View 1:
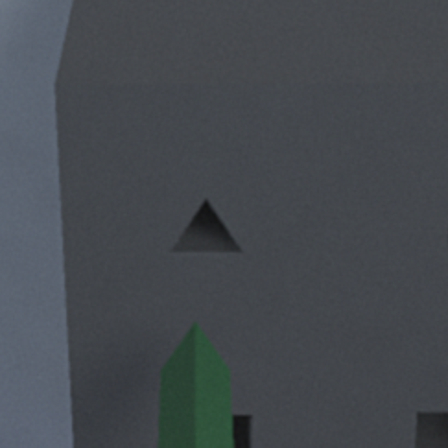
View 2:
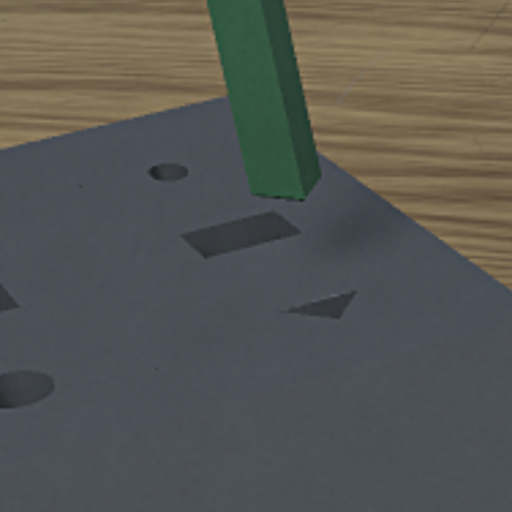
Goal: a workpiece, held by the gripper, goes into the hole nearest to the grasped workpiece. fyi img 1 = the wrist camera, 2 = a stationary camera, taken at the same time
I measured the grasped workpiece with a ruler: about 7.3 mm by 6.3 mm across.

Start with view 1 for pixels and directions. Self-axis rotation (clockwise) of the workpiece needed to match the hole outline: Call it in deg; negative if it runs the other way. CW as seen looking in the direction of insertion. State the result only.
0
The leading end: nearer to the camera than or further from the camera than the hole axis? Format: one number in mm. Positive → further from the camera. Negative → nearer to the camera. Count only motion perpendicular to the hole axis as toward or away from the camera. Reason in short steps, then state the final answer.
View 1: leading end at (195, 351), hole at (206, 235)
View 2: leading end at (293, 193), hole at (324, 306)
Let g be the gap along the axis, d the offset away from view 1's camera, and s the offset to the right in view 1
s ≈ -1.2 mm
In view 1 it looks 11.7 mm out along the axis: 0.58 g + 0.82 d + 0.01 s = 11.7
In view 2 it looks 11.4 mm out along the axis: 0.95 g + 0.3 d - 0.07 s = 11.4
Solving: g = 9.5 mm, d = 7.5 mm
=> 7.5
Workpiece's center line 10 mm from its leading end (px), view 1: (195, 421)
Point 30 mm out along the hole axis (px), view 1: (208, 441)
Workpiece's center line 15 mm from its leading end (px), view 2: (260, 45)
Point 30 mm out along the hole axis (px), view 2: (257, 5)
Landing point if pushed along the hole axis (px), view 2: (313, 283)
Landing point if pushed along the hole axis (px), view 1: (195, 293)
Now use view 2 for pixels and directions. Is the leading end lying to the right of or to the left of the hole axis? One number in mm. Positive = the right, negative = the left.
-0.6
